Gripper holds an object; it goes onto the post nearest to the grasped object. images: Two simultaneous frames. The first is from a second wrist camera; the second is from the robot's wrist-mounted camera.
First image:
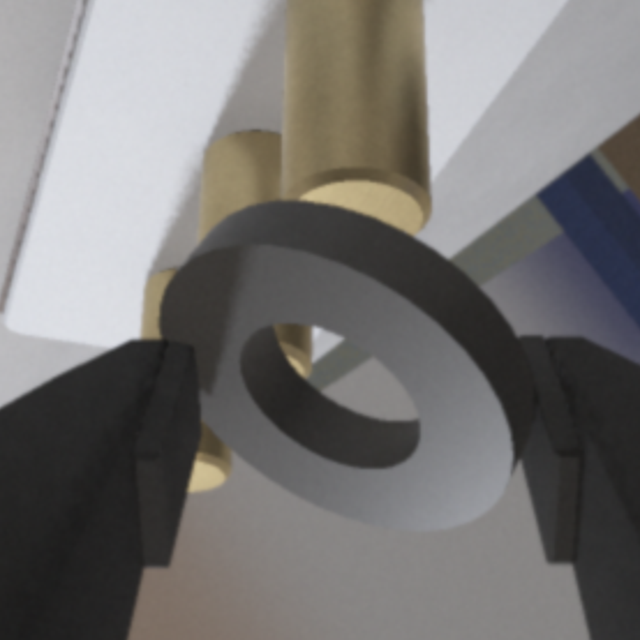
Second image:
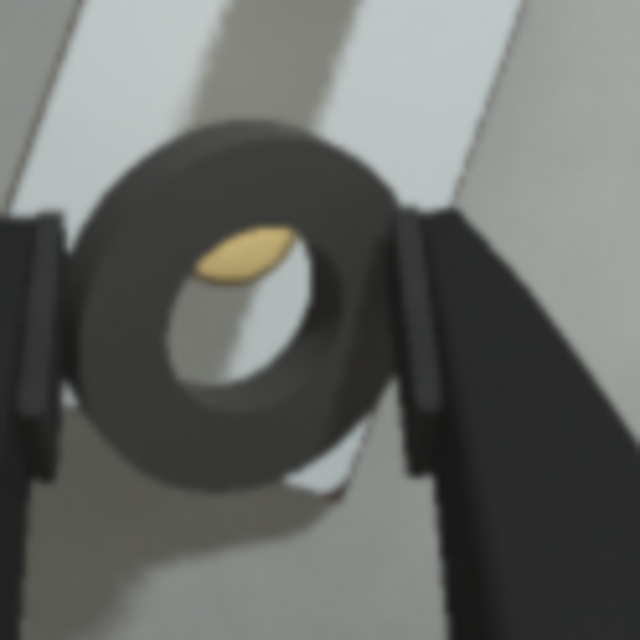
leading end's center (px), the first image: [359, 351]
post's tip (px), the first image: [356, 219]
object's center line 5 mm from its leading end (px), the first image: [334, 389]
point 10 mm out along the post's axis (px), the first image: [356, 305]
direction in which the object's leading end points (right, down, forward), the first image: [0.42, -0.66, 0.62]
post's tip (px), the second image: [228, 214]
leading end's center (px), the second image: [227, 297]
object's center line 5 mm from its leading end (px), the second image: [252, 317]
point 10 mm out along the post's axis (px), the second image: [228, 225]
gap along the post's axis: 17.9 mm
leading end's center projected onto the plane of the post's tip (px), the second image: [227, 270]
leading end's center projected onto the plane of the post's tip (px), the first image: [358, 186]
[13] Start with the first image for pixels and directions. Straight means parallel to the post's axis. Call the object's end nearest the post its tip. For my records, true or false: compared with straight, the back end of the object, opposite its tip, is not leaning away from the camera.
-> True
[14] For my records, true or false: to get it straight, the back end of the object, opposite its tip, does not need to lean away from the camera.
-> False
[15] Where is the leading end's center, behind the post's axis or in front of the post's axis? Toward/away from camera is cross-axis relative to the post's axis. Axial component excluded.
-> in front
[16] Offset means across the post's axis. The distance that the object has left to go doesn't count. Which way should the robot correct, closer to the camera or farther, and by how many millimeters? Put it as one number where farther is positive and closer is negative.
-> +5.8 mm
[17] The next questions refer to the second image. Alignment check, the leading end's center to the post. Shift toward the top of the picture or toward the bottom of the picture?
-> up
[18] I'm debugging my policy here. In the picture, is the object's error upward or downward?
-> Downward
